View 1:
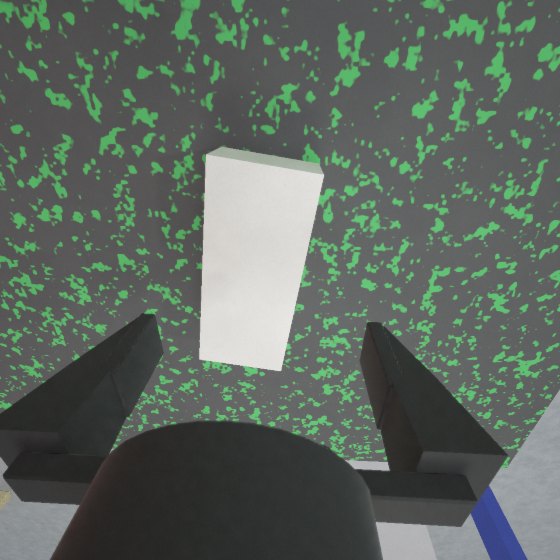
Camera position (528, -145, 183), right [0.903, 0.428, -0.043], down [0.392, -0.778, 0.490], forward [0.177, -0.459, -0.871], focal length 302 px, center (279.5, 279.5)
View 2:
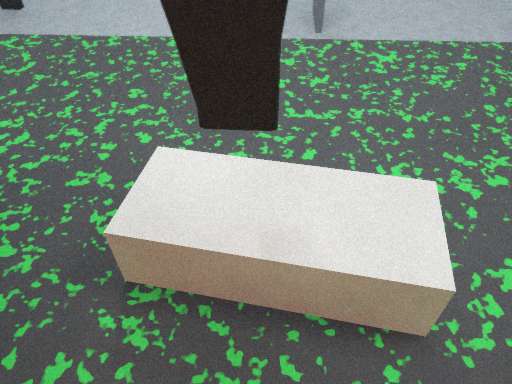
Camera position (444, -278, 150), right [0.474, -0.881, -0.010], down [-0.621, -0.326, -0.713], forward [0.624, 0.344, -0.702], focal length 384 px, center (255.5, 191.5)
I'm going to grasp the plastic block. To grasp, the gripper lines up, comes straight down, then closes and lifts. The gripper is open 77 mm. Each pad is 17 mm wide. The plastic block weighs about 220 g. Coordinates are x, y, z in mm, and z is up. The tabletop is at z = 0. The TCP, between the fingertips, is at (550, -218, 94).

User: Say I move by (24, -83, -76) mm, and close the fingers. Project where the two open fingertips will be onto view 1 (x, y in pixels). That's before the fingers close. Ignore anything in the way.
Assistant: (204, 357) and (308, 361)

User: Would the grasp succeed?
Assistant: No
